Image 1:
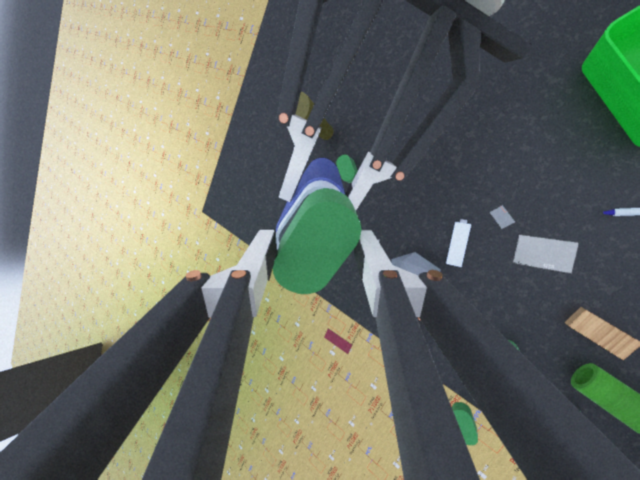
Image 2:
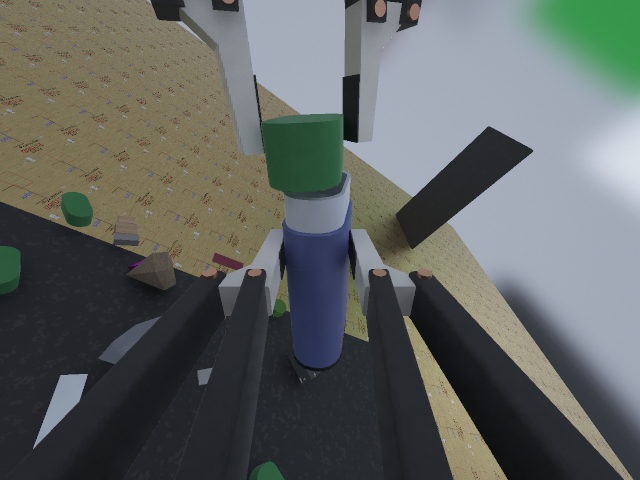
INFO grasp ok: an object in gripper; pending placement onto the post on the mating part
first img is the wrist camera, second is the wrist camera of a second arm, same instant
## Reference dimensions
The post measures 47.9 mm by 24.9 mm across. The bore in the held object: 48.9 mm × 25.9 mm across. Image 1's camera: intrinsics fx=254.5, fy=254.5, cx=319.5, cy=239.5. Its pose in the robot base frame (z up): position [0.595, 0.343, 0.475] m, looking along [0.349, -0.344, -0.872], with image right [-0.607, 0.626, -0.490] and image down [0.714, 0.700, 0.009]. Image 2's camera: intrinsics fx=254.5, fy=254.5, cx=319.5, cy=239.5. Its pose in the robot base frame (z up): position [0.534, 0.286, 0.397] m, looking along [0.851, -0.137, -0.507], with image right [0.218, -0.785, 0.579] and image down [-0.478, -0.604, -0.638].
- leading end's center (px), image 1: (315, 232)
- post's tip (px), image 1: (308, 226)
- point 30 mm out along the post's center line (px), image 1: (304, 251)
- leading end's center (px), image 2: (310, 173)
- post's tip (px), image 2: (320, 181)
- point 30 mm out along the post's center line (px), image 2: (319, 105)
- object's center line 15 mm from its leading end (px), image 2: (307, 137)
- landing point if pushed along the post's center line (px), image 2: (310, 181)
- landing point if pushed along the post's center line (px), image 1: (315, 229)
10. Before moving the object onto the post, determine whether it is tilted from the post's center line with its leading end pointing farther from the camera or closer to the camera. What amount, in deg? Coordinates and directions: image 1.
1 deg closer
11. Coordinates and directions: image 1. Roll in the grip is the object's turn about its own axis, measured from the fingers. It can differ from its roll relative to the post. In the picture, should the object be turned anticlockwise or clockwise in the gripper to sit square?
anticlockwise
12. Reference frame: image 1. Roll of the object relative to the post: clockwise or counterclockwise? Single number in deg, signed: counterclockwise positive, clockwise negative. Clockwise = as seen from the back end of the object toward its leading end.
4
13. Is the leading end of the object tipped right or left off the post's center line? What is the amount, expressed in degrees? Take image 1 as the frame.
1 deg left
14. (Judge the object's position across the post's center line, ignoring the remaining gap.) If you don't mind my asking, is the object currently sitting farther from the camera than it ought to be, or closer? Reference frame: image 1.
farther
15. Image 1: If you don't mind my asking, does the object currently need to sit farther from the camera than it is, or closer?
closer
